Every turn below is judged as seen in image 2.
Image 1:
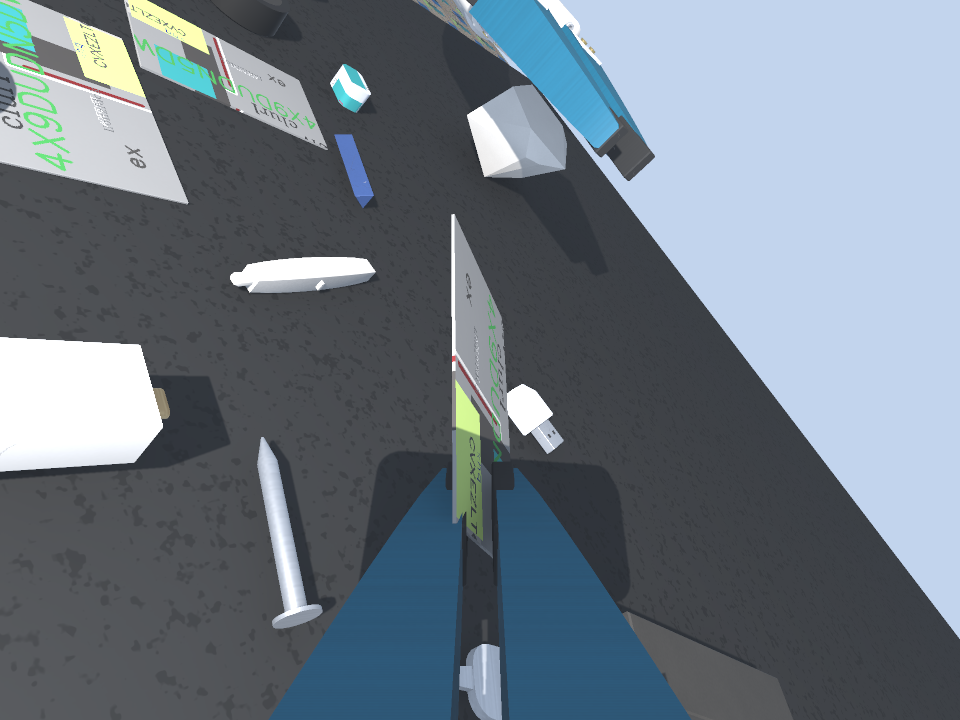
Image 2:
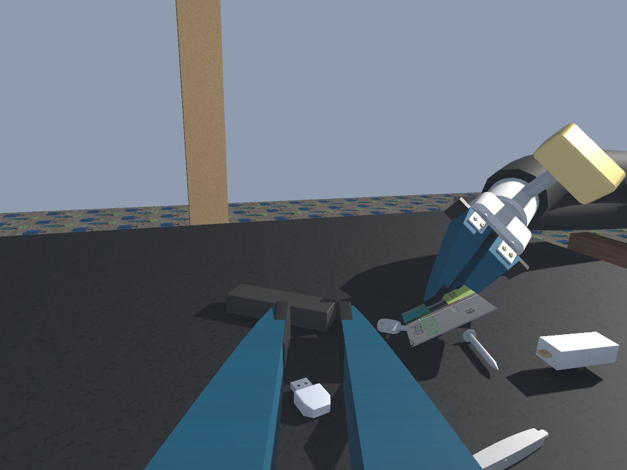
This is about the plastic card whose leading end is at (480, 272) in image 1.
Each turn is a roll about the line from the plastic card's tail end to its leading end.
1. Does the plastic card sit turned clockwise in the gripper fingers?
yes
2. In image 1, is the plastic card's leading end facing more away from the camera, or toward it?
away
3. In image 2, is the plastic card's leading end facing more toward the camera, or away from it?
toward
